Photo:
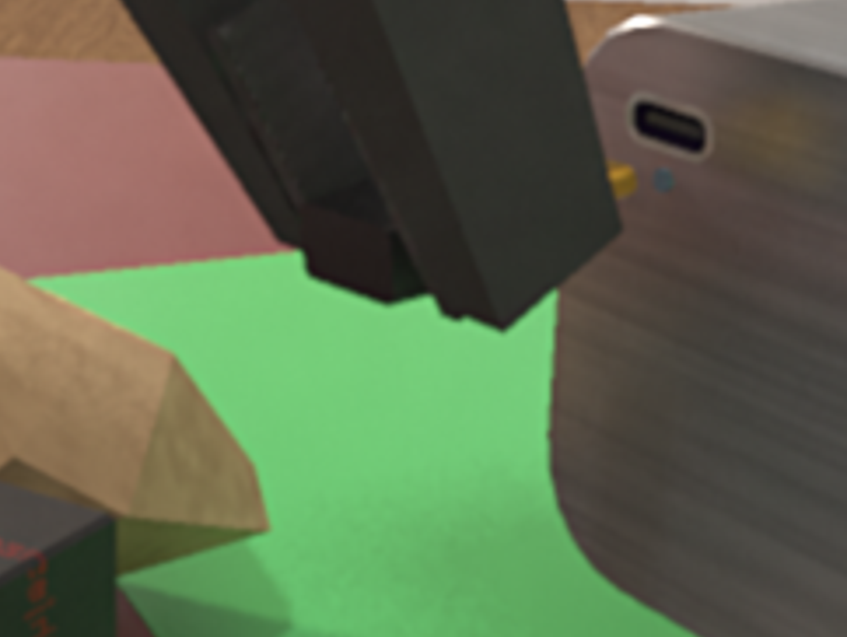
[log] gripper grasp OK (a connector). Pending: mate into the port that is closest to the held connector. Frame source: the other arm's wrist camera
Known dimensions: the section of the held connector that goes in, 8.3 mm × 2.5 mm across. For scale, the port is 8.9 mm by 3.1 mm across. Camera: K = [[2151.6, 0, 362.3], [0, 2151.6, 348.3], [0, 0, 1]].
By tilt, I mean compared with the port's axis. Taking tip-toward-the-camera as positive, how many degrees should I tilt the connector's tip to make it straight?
2 degrees

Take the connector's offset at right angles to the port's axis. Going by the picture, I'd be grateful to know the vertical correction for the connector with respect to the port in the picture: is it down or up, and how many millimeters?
Up, 2.6 mm

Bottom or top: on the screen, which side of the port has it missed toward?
bottom

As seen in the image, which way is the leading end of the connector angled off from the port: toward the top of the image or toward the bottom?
top

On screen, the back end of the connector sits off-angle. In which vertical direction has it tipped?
Down

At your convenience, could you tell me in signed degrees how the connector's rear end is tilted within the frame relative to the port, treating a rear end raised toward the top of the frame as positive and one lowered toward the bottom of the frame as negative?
-6°
